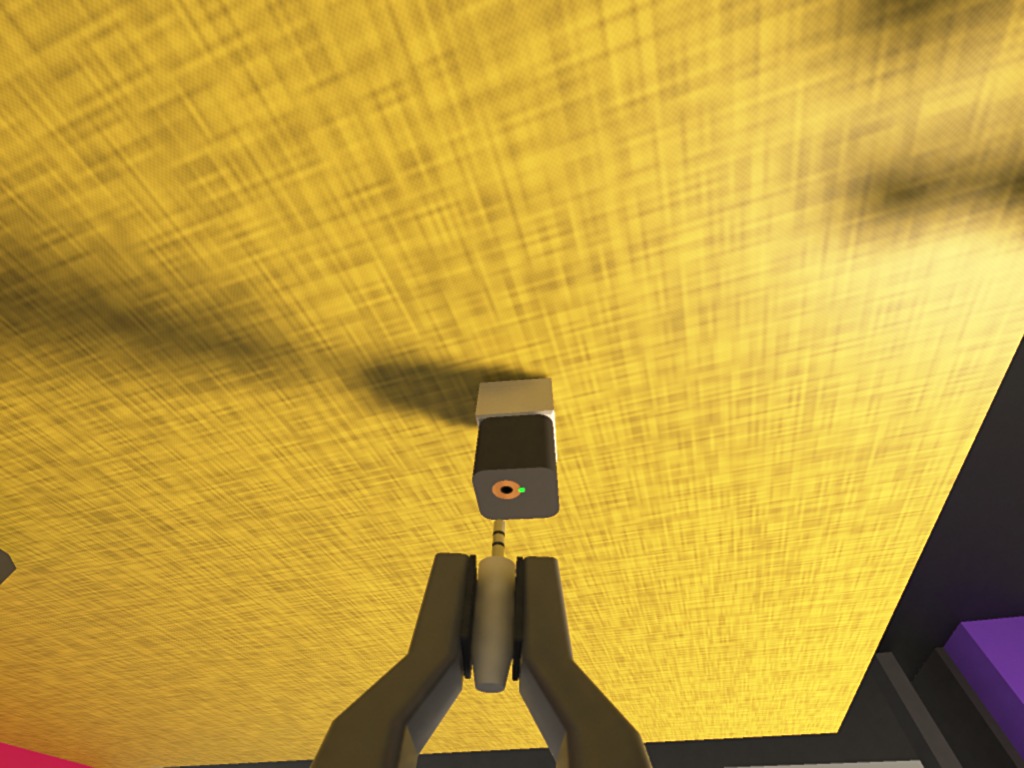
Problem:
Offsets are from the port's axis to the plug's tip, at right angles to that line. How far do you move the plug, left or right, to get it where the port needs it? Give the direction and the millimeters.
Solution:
1.7 mm right
